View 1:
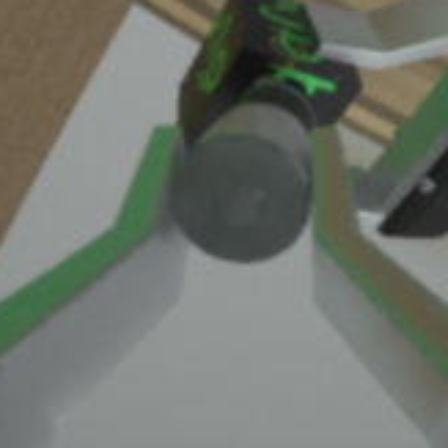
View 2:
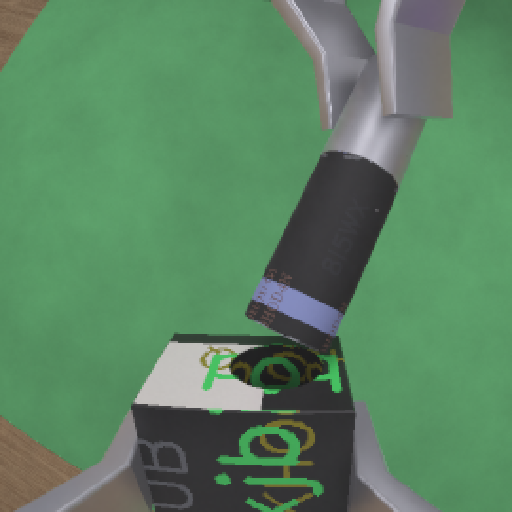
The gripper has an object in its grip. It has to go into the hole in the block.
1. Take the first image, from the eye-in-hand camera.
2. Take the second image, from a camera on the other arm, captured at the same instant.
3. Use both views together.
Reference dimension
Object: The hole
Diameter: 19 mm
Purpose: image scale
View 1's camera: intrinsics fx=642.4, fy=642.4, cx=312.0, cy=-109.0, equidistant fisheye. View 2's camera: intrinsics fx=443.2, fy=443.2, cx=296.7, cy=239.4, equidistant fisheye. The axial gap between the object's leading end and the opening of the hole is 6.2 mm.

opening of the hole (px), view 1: (272, 109)
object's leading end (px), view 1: (274, 120)
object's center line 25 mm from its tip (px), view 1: (265, 141)
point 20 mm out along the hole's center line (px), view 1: (280, 170)
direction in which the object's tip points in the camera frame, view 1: [0.01, 0.19, 0.98]
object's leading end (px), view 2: (284, 335)
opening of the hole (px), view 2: (276, 364)
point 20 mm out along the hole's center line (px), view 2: (274, 271)
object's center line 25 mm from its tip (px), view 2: (336, 224)
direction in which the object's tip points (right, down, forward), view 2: [-0.42, 0.89, -0.18]
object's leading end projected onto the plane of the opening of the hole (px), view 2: (285, 362)
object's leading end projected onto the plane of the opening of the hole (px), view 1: (271, 103)
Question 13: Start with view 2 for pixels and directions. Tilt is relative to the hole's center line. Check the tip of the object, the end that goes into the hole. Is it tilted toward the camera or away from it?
Toward the camera
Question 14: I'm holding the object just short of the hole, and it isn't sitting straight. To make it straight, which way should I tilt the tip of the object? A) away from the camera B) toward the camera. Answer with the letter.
A
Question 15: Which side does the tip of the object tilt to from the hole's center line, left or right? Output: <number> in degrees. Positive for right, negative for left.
-26
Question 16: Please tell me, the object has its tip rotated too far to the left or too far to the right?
Too far to the left.
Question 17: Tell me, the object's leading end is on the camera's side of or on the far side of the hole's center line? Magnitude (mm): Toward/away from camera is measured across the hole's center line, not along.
1 mm to the far side
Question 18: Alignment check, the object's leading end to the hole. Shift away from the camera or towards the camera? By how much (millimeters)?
1 mm towards
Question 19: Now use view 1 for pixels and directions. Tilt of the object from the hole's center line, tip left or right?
right
